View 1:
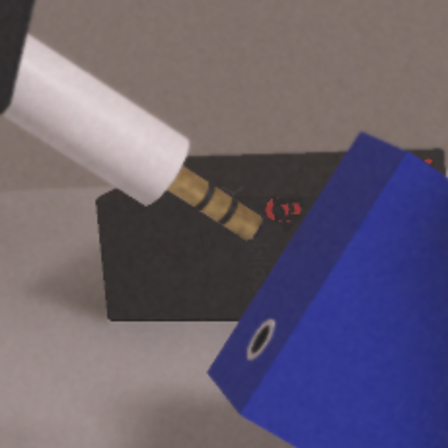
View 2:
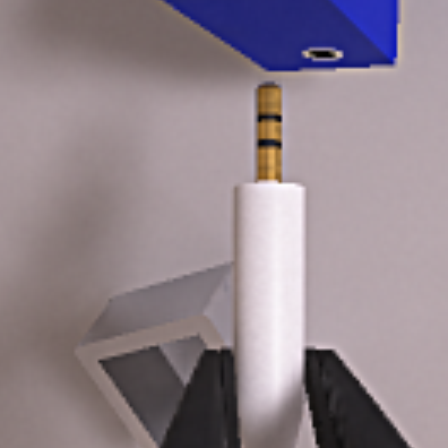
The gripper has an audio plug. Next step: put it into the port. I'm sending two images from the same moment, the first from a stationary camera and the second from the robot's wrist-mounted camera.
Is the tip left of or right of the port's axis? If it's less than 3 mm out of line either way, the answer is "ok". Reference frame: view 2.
left
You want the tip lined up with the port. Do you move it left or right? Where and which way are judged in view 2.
right
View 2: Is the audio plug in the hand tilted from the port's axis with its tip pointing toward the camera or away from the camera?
away
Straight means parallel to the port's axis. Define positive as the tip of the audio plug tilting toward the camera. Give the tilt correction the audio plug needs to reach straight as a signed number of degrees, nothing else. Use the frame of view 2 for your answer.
2
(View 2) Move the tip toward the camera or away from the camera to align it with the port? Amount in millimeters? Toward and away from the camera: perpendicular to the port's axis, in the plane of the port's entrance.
9.1 mm away
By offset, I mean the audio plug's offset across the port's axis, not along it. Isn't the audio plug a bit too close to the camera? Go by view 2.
Yes
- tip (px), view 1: [256, 230]
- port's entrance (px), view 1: [260, 339]
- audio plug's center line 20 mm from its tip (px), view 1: [125, 145]
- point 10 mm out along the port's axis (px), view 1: [194, 299]
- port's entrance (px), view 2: [322, 54]
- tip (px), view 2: [268, 85]
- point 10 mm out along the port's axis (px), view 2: [319, 123]
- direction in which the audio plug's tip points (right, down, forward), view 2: [0.00, -1.00, 0.03]
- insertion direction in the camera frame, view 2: [0.05, -1.00, -0.01]
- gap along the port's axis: 7.0 mm
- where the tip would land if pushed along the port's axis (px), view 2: [271, 34]
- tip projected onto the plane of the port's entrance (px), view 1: [301, 258]
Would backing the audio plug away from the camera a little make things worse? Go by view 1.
Yes
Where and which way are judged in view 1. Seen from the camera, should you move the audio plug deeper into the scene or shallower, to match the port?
Shallower
